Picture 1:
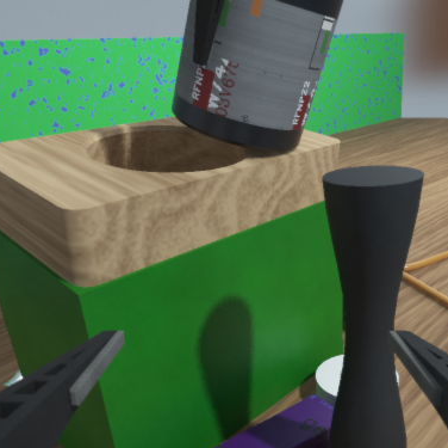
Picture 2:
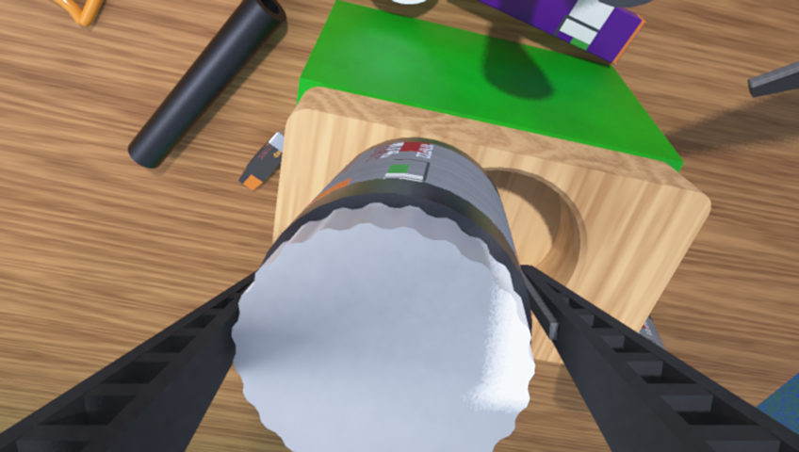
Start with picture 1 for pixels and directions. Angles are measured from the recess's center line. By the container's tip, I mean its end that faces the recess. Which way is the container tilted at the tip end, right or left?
Left

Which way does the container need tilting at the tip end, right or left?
Right

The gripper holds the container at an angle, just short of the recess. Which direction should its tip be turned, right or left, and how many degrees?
Right, 11.7 degrees

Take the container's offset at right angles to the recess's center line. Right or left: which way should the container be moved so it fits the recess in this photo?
left

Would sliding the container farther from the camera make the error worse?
Yes
